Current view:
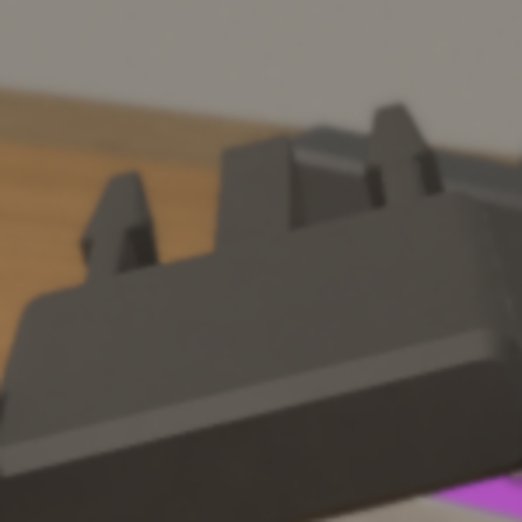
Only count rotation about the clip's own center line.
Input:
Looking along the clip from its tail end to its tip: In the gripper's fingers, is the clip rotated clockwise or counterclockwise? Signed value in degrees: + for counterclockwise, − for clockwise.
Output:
+16
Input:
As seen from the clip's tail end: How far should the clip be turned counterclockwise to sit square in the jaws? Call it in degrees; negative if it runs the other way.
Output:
-16
